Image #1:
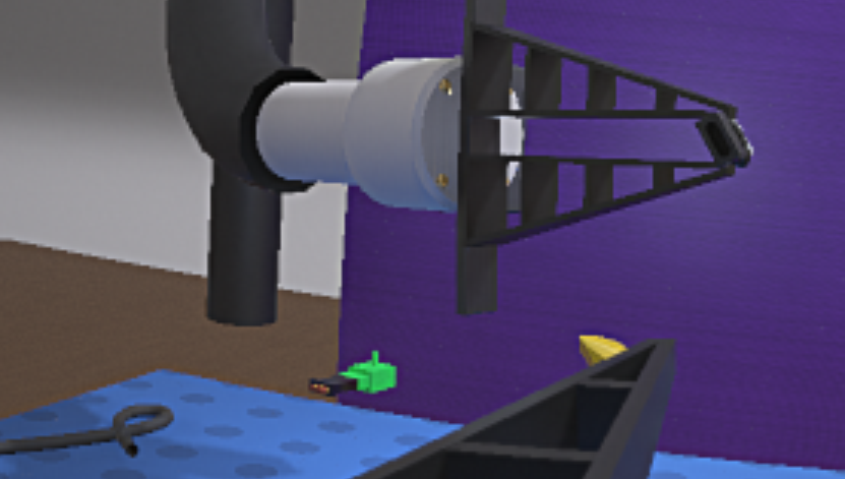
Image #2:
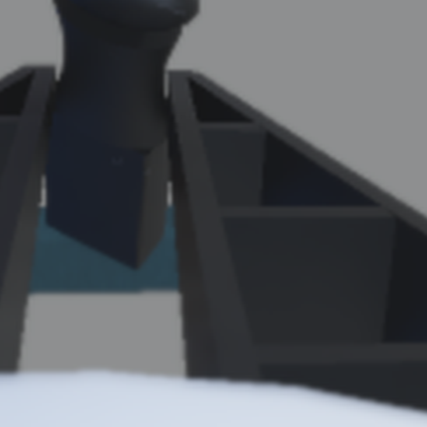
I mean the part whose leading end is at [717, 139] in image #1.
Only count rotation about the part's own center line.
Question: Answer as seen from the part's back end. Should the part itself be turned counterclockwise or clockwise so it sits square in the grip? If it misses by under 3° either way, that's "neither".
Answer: counterclockwise
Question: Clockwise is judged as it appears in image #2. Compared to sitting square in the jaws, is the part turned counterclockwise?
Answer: no
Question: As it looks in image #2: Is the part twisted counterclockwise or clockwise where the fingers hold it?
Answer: clockwise
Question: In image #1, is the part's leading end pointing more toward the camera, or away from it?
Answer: toward
